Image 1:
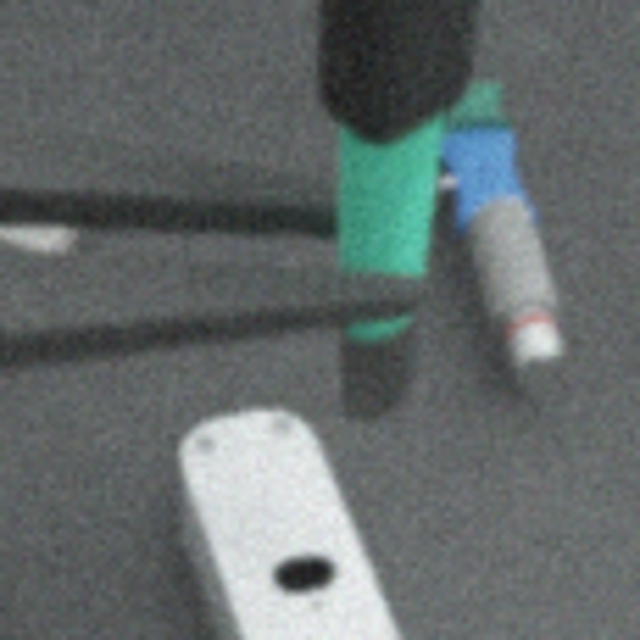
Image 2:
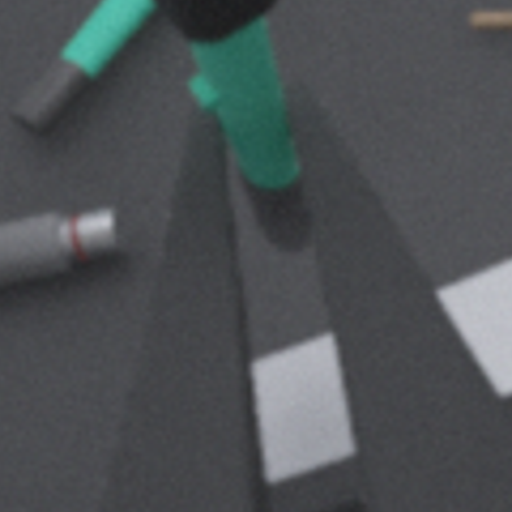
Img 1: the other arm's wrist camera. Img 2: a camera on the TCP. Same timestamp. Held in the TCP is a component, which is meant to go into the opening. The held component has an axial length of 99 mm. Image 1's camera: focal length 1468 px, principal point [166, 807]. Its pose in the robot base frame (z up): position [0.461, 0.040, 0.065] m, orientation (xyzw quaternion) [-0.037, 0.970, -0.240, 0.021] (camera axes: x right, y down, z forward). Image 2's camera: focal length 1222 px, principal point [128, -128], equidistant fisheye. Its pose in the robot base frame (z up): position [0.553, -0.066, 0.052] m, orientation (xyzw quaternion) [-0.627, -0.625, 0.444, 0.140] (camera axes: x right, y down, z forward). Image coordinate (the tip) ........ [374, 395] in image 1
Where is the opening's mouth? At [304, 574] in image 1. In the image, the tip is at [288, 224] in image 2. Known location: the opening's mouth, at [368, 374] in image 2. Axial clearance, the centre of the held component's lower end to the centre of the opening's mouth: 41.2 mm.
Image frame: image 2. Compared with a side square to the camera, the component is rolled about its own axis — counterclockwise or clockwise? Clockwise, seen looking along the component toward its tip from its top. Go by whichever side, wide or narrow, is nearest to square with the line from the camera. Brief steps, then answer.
Across its tip, its midline runs from [267, 238] to [308, 210]
Square to the camera, that would run from [264, 232] to [311, 216]
So it's rolled about 19° counterclockwise
Answer: Counterclockwise
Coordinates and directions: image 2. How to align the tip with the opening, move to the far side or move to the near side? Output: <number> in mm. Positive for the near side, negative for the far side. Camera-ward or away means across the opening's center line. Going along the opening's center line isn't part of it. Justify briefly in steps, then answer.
Image 2: tip at [288, 224], opening at [368, 374]
Image 1: tip at [374, 395], opening at [304, 574]
Let g be the gap along the axis, d the offset away from image 2's camera, and s the offset to the right in image 2
s ≈ 0.5 mm
In image 2 it looks 28.1 mm out along the axis: 0.49 g + 0.87 d = 28.1
In image 1 it looks 7.9 mm across the axis (right is positive): 0.85 d + 0.52 s = 7.9
Solving: g = 41.4 mm, d = 9.0 mm
Answer: +9.0
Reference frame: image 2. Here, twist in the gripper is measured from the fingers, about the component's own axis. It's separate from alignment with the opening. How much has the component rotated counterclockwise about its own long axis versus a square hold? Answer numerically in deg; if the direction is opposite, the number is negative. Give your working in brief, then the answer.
Across its tip, its midline runs from [267, 238] to [308, 210]
Square in the fingers, that would run from [264, 230] to [312, 218]
So it's rolled about 24° counterclockwise
Answer: +24
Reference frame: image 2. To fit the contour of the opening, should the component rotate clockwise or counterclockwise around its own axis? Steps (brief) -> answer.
Across its tip, its midline runs from [267, 238] to [308, 210]
Matched to the opening, that would run from [264, 232] to [311, 216]
So it's rolled about 19° counterclockwise
Answer: Clockwise
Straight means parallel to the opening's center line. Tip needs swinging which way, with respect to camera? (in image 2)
Toward the camera.
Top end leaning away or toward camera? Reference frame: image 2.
toward
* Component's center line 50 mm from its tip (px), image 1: [389, 154]
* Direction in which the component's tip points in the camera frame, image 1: [0.09, 0.34, 0.94]
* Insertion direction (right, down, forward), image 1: [0.02, 0.47, 0.88]
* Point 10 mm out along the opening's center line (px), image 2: [355, 351]
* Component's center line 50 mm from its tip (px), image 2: [228, 39]
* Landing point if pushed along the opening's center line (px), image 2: [350, 338]
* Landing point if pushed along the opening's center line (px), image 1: [350, 558]
